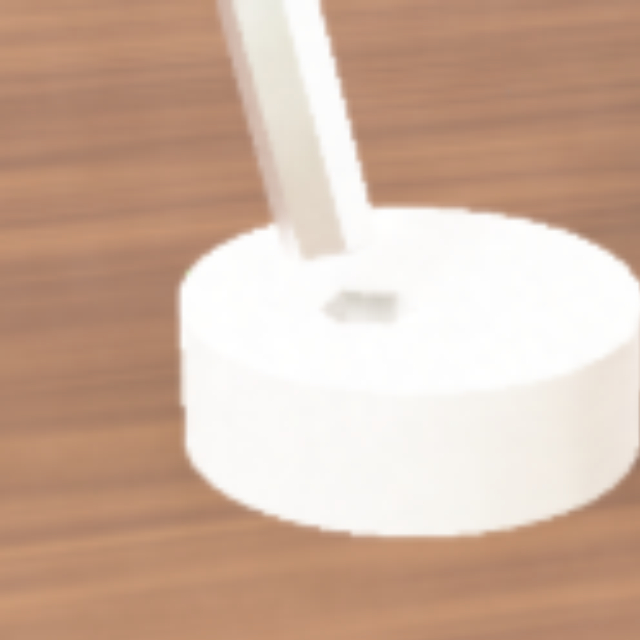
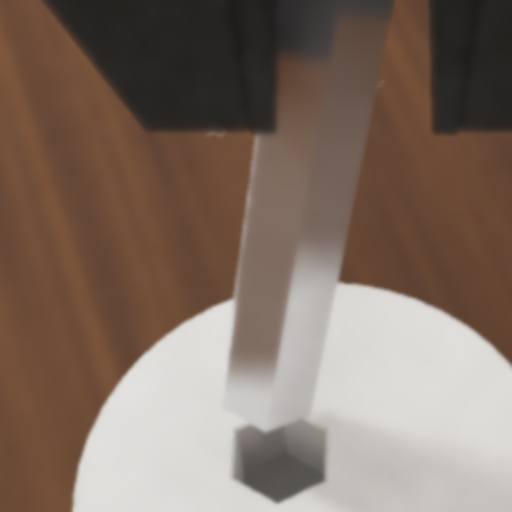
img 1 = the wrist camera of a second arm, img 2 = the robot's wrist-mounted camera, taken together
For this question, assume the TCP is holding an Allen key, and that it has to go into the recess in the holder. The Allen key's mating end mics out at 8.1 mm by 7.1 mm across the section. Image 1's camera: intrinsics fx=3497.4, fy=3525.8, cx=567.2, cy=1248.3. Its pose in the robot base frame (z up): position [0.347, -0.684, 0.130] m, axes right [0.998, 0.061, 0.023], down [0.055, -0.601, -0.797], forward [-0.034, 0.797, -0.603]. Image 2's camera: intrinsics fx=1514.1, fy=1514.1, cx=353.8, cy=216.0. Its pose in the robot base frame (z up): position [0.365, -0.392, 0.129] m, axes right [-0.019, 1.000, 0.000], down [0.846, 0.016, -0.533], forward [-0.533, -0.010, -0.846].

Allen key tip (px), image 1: (331, 253)
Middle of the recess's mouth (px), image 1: (366, 307)
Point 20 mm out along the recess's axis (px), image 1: (363, 71)
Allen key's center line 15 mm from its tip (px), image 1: (284, 71)
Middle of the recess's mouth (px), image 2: (280, 453)
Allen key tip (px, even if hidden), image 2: (266, 395)
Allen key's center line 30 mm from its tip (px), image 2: (314, 106)
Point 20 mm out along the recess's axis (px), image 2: (268, 340)
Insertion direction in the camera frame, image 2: [0.00, 0.53, 0.85]
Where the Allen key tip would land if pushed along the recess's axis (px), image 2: (269, 422)
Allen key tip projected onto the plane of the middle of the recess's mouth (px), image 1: (332, 310)
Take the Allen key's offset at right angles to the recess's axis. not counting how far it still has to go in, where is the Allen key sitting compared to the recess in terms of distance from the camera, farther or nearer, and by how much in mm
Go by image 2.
farther, 3 mm
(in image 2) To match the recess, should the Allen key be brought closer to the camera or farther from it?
Closer
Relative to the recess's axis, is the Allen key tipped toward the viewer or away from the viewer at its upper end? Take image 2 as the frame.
Away
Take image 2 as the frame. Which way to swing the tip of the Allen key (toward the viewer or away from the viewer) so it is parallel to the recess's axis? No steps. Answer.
Away
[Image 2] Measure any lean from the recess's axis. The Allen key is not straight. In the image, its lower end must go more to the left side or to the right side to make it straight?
right
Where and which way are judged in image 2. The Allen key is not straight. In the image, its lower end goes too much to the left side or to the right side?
left
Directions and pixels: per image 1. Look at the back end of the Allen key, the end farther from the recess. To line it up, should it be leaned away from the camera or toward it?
Toward it
